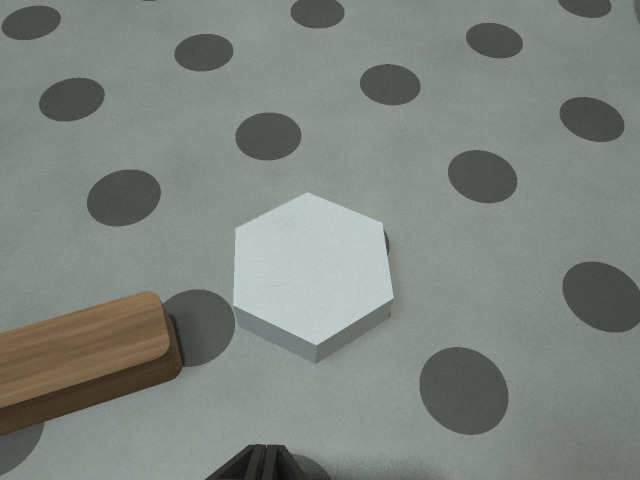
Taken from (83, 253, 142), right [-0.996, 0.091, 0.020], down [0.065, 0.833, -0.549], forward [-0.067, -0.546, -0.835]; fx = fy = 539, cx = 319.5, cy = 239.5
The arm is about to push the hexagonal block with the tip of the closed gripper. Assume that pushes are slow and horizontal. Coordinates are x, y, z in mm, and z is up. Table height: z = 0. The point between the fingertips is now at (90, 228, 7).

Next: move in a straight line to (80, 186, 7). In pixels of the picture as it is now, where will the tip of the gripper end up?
(300, 304)

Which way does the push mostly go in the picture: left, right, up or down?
up

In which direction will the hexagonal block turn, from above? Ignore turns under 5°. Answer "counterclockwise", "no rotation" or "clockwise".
no rotation

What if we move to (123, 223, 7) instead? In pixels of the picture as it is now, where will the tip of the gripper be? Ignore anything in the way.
(127, 460)

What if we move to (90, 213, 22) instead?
(260, 385)

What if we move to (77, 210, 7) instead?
(314, 389)
